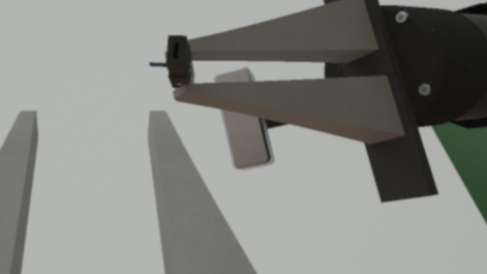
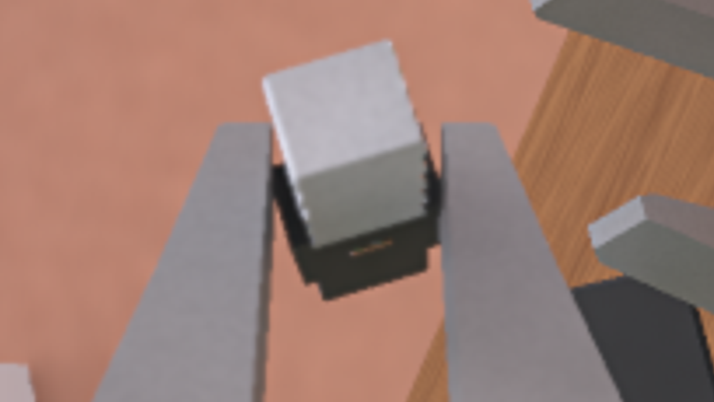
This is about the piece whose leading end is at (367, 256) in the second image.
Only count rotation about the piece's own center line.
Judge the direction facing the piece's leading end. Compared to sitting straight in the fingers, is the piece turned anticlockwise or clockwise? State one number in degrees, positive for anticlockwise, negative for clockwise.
-17

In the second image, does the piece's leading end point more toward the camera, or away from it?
Away

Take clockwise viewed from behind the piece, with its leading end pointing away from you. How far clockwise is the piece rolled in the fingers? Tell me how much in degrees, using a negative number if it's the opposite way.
-17

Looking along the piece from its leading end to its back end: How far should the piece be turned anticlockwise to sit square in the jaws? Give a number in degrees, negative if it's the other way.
17

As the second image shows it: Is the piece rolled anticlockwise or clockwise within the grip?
Anticlockwise
